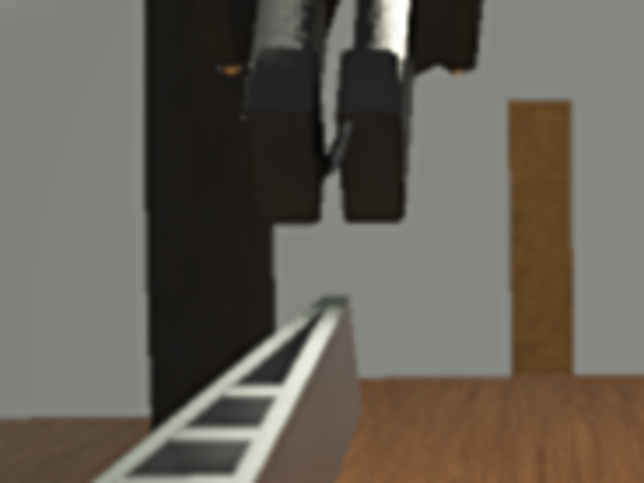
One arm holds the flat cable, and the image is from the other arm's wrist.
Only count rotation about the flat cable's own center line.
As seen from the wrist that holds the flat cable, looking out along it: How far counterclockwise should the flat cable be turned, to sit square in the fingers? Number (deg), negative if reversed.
-18

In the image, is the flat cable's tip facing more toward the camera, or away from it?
Toward
